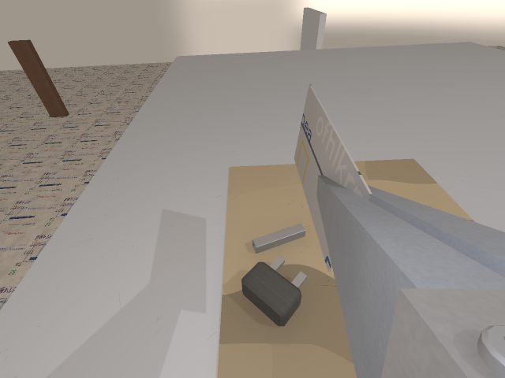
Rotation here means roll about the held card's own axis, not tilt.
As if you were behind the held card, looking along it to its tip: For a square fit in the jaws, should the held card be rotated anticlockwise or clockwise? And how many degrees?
3° anticlockwise
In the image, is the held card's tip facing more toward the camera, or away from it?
Away
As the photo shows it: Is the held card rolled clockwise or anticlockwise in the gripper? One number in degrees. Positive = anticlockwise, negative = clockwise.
-3
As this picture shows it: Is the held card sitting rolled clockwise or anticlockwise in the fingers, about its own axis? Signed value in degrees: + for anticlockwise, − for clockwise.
-3
